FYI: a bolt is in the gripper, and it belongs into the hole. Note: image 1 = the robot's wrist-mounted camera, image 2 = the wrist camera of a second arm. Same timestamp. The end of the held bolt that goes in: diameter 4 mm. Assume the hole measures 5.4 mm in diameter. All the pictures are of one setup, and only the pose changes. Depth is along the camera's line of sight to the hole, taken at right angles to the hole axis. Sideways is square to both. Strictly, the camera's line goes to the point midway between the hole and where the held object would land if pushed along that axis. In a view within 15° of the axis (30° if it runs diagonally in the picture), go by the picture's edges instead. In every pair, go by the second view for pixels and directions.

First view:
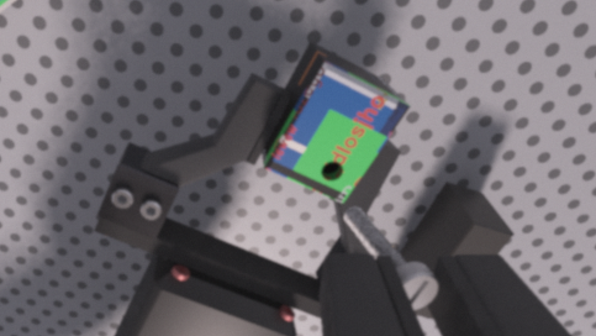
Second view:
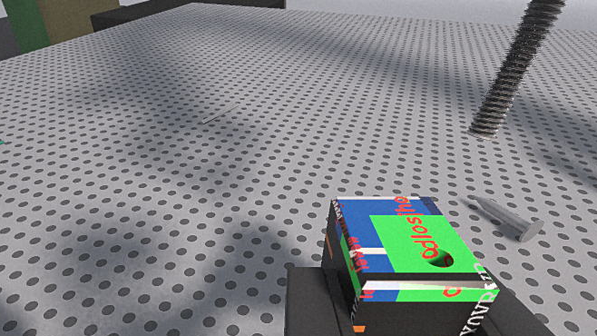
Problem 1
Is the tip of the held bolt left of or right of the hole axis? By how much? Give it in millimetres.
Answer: 1.0 mm left
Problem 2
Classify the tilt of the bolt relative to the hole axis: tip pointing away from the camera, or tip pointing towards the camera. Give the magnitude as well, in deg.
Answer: 10° towards
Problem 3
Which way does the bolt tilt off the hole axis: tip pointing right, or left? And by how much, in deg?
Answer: 5° left
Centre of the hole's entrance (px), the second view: (437, 257)

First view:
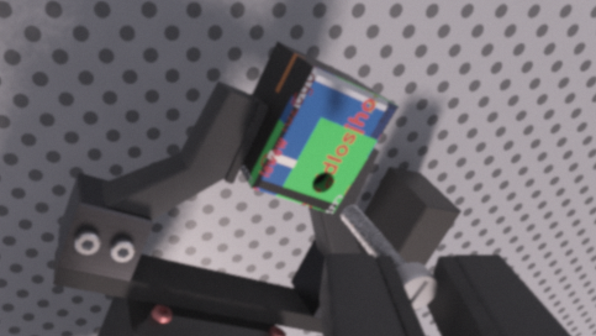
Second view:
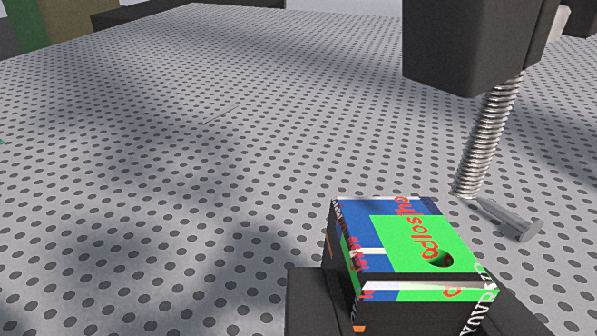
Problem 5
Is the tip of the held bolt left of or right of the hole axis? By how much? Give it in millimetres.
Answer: 0.1 mm left
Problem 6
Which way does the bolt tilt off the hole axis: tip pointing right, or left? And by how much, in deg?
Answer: 2° right
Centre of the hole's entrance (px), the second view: (437, 257)
